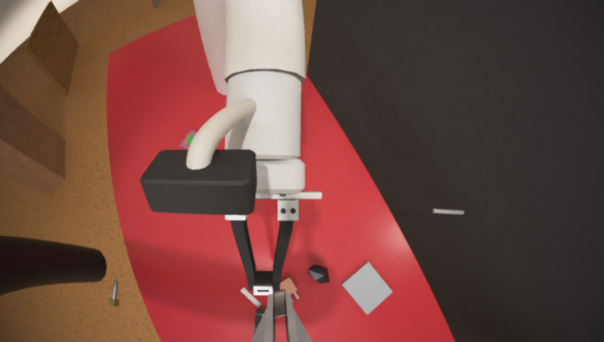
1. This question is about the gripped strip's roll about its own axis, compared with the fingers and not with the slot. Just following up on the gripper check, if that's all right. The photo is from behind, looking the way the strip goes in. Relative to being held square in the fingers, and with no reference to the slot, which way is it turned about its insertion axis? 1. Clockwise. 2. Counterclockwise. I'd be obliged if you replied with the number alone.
2
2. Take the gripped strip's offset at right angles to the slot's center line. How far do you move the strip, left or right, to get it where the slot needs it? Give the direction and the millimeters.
13.3 mm left
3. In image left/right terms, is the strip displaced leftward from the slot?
No
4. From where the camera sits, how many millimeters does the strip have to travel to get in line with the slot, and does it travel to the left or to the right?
13.3 mm, to the left
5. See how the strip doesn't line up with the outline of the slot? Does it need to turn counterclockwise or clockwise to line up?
clockwise
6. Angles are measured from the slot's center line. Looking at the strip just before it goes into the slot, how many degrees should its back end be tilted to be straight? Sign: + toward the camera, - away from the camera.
+3°
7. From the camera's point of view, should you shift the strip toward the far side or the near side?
The far side
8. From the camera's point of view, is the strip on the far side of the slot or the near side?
The near side
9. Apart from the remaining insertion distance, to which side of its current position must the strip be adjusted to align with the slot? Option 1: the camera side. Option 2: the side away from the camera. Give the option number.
2
